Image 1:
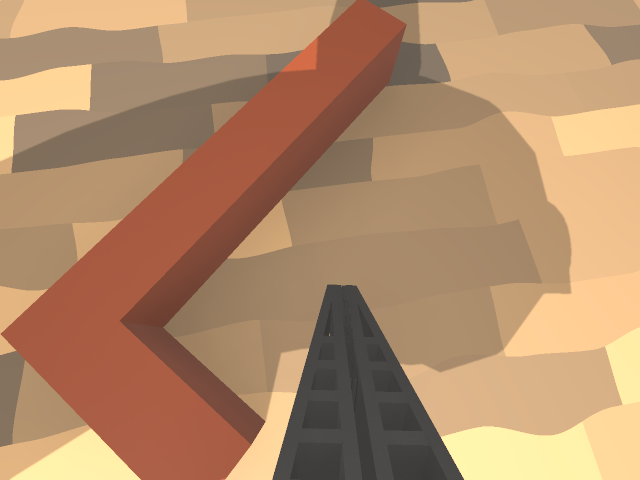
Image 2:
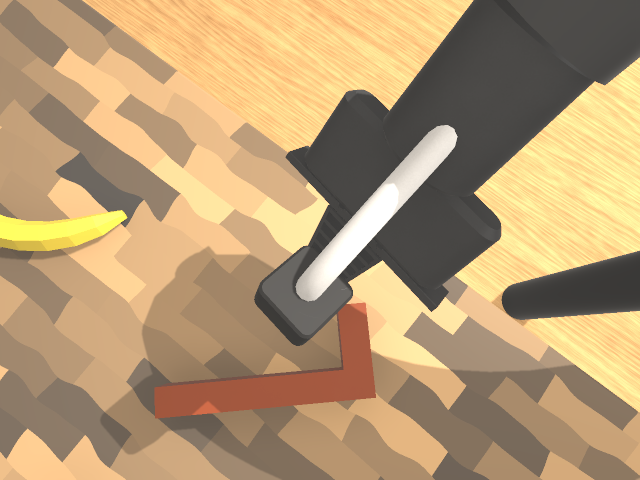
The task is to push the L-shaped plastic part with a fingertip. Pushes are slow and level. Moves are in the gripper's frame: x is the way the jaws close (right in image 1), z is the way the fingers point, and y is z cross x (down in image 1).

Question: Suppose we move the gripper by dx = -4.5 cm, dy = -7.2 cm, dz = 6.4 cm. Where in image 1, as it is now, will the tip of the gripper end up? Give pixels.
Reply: [235, 64]

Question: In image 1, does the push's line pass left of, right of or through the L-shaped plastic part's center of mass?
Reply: Right of it

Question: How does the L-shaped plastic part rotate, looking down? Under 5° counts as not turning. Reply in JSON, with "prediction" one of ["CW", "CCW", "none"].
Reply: {"prediction": "CCW"}
